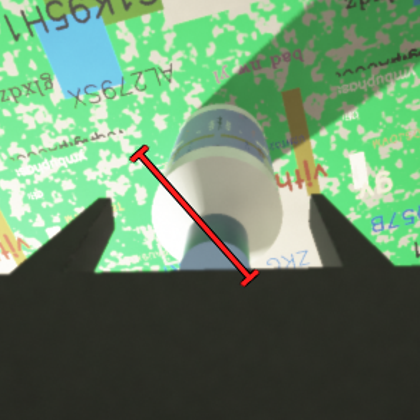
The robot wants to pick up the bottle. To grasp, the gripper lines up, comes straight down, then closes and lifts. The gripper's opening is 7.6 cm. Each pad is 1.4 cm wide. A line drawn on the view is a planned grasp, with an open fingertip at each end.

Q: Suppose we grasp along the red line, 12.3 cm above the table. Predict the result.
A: It's held firmly, and lifts cleanly.
